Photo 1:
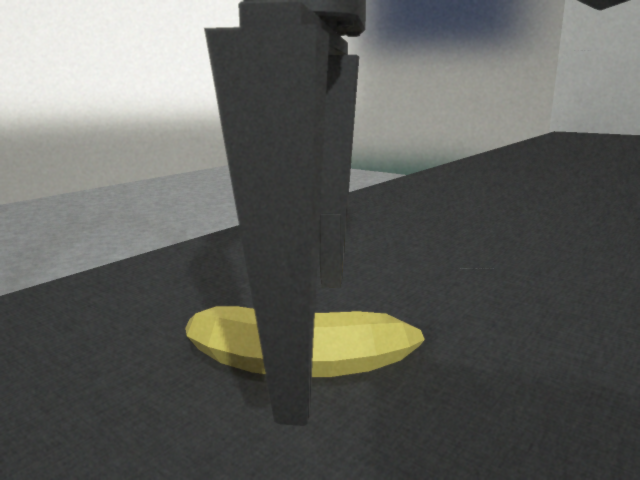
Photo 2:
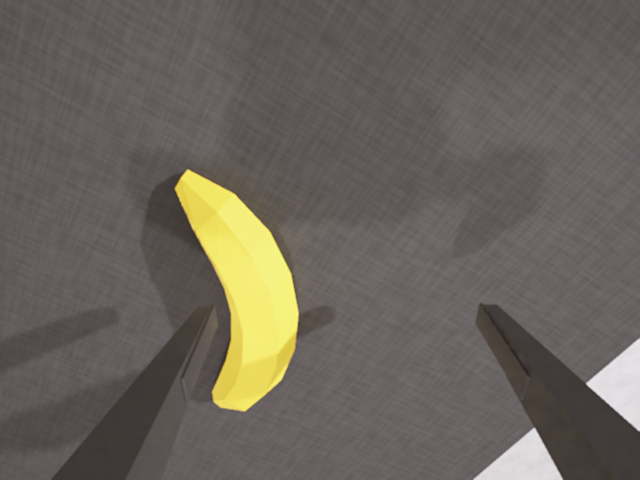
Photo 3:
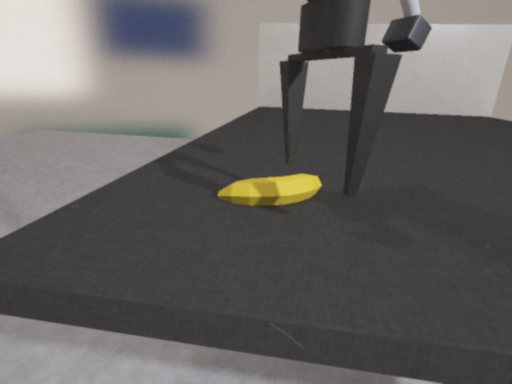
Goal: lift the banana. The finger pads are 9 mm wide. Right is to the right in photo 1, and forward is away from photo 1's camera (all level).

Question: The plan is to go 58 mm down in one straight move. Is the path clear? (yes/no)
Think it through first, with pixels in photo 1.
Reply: Path of the gripper's tip: [316, 336] to [318, 458]
Height above the table: 37 mm to -21 mm
After 16 mm, a finger hits the banana at [340, 318].
Answer: no
